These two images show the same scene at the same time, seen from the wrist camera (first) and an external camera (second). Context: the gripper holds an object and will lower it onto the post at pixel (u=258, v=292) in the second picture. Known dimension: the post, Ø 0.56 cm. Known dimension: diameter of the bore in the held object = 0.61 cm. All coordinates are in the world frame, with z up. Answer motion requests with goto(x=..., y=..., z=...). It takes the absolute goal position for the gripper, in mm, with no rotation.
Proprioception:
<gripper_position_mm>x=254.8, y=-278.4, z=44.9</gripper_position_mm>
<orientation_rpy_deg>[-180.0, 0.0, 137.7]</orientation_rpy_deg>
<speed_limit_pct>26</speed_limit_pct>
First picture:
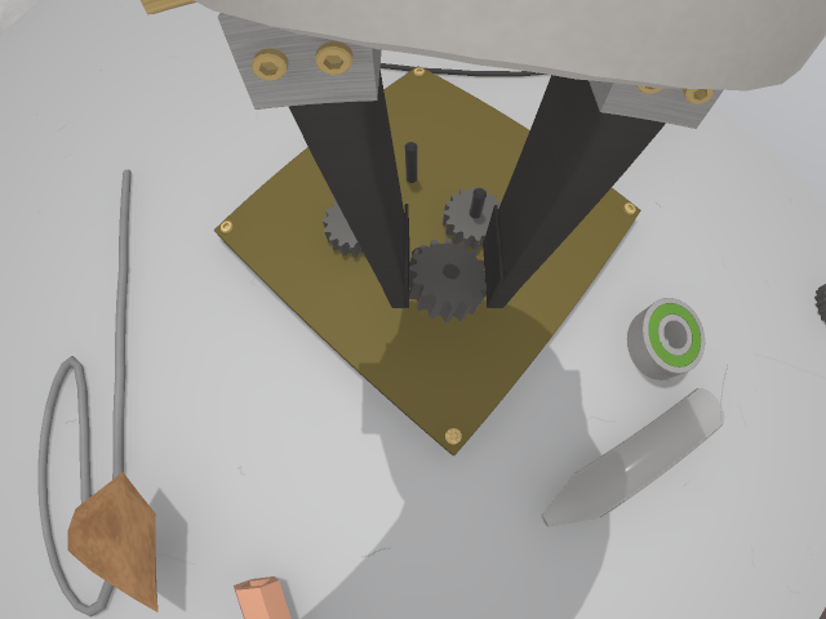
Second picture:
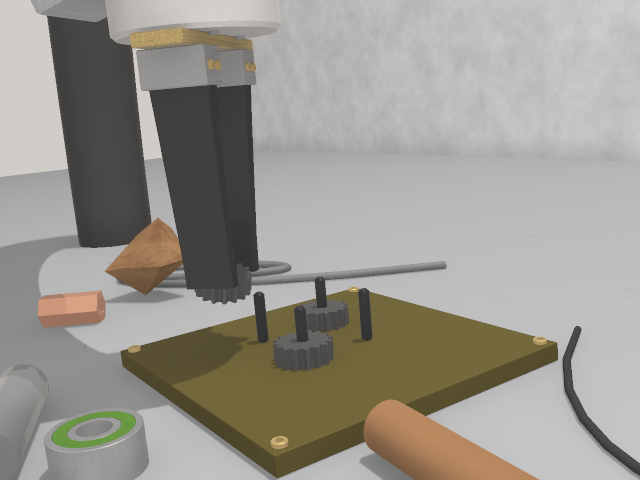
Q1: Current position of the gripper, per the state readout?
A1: x=254.8, y=-278.4, z=44.9
